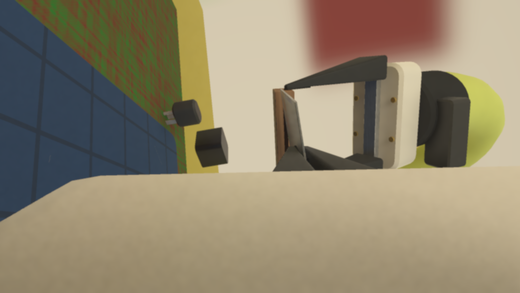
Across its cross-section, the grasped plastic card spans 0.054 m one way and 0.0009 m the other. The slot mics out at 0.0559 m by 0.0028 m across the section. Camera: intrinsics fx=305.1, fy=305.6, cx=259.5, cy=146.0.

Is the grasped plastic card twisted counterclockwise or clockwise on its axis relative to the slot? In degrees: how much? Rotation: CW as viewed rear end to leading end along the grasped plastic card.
8° counterclockwise
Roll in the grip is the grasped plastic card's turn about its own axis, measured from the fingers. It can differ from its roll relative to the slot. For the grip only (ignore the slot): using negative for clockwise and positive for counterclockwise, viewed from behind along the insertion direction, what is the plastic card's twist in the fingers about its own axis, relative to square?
9°
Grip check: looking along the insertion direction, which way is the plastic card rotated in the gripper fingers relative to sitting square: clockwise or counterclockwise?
Counterclockwise
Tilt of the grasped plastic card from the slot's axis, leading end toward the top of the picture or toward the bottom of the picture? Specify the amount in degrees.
0°
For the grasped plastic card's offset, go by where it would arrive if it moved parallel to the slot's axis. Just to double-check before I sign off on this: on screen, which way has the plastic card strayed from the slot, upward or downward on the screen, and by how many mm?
Upward, 8.5 mm
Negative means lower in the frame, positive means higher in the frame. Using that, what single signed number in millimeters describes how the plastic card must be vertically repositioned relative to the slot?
-8.5 mm
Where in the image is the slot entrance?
(286, 139)
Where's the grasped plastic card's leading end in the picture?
(287, 129)
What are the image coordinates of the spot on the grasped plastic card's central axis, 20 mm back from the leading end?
(290, 135)
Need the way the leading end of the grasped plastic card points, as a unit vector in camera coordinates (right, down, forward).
[0.00, -0.24, 0.97]
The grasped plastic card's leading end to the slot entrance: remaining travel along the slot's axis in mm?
Hard to tell when looking along the axis: about 1 to 23 mm. A side view would settle it.
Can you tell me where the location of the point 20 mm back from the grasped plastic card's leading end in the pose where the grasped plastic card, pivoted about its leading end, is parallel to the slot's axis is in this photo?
(290, 135)
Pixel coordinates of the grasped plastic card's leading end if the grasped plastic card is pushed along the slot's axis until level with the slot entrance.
(286, 127)
